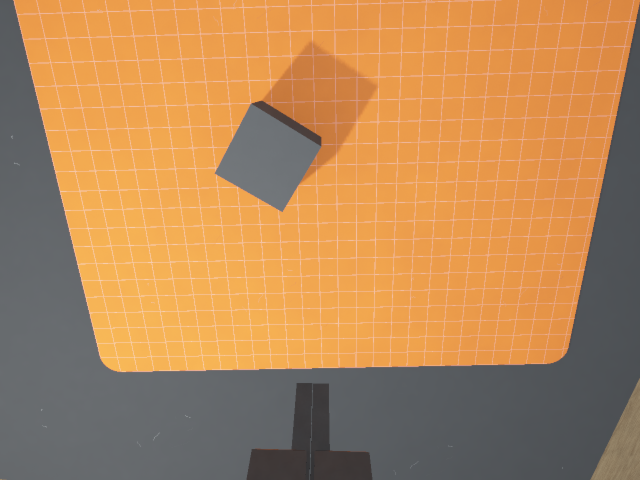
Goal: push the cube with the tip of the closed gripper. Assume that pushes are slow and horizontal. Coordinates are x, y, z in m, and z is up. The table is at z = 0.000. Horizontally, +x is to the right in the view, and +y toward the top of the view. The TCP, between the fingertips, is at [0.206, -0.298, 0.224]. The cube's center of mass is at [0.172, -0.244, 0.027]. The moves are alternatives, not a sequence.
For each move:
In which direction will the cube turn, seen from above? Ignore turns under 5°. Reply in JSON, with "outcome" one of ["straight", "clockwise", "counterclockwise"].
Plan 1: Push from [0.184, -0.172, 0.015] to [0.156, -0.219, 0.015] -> {"outcome": "counterclockwise"}
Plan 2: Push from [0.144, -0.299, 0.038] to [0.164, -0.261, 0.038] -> {"outcome": "straight"}
